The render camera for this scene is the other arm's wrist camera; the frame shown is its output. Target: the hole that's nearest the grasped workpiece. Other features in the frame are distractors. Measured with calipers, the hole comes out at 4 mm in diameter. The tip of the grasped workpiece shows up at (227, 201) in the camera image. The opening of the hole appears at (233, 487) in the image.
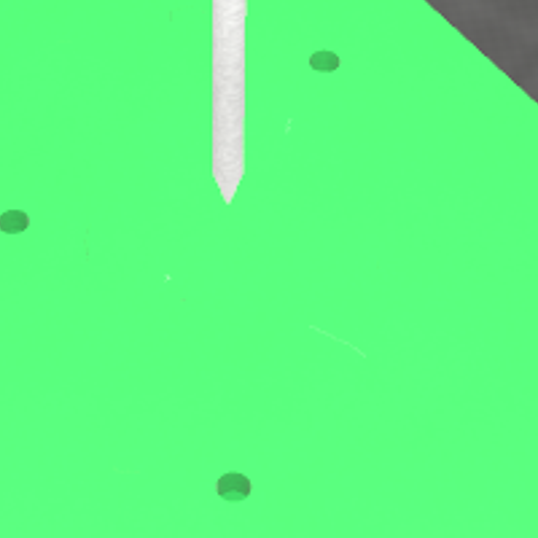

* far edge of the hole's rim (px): (233, 472)
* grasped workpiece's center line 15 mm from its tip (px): (228, 96)
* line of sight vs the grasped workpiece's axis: 41 degrees
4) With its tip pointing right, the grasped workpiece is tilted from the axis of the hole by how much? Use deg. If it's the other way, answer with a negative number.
0
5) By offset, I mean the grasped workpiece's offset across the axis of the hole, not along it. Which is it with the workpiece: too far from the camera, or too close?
Too far from the camera, 4.2 mm.
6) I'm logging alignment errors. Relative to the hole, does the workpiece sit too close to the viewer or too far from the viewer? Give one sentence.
It sits too far from the viewer.
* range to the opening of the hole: 25.8 cm
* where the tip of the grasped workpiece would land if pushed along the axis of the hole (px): (226, 455)
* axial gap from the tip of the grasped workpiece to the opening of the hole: 44.3 mm
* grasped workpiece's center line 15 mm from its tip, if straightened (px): (228, 96)
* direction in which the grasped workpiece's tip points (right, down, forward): [0.08, 0.62, 0.78]
